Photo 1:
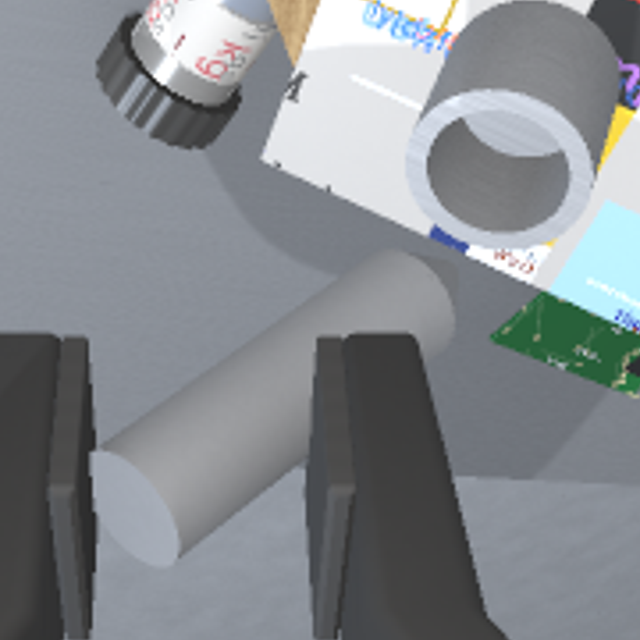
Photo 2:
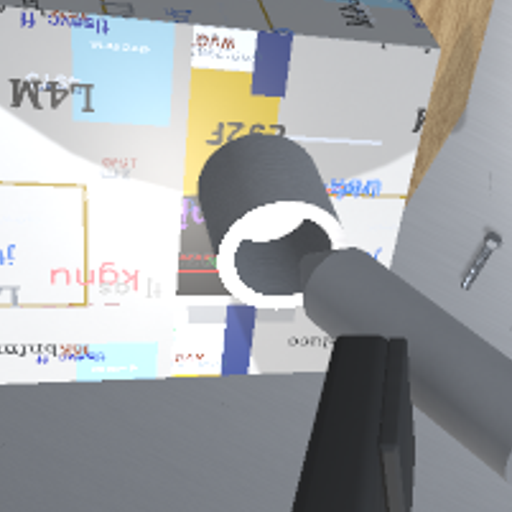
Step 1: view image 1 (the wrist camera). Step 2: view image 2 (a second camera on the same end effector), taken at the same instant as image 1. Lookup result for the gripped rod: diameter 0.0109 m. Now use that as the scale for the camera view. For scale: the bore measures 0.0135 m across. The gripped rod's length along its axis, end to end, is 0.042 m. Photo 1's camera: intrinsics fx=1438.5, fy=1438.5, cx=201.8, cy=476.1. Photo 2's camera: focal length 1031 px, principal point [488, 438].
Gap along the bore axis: 8.7 mm
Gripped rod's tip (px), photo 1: [449, 271]
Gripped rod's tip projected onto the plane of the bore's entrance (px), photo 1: [470, 216]
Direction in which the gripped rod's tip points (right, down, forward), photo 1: [0.69, -0.52, 0.50]
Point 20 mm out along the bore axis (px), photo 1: [448, 305]
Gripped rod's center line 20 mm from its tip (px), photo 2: [410, 342]
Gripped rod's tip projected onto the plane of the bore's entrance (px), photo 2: [291, 221]
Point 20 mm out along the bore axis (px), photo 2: [319, 355]
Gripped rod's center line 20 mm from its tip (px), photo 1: [309, 376]
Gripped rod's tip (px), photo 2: [306, 261]
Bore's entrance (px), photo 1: [497, 173]
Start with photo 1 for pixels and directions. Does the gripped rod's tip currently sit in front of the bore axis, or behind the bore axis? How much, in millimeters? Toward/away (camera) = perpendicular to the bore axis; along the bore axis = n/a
5.7 mm behind
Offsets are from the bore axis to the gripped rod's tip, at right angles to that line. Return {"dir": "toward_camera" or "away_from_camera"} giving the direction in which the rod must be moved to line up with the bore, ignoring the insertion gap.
{"dir": "toward_camera"}
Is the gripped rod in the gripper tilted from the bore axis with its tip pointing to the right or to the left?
Right
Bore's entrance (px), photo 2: [284, 257]
